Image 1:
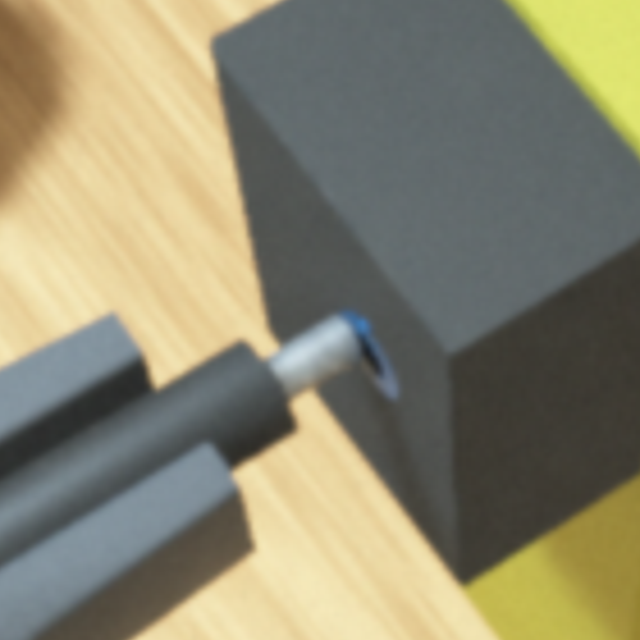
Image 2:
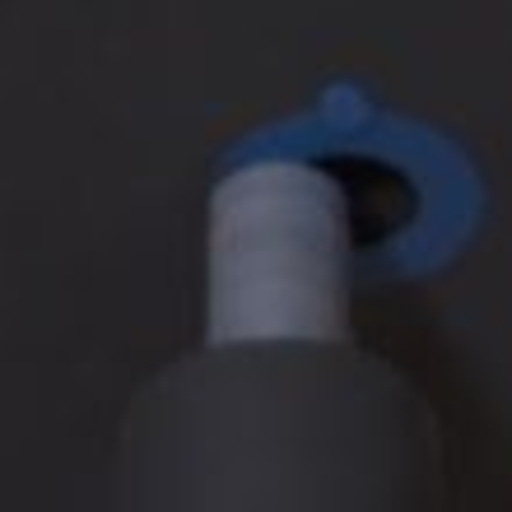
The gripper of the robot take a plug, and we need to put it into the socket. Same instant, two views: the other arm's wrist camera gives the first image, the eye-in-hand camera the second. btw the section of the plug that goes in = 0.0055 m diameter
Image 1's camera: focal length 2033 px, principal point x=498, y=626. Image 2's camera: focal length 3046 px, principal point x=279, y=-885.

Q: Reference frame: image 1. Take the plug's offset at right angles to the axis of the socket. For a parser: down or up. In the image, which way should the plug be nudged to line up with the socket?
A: down
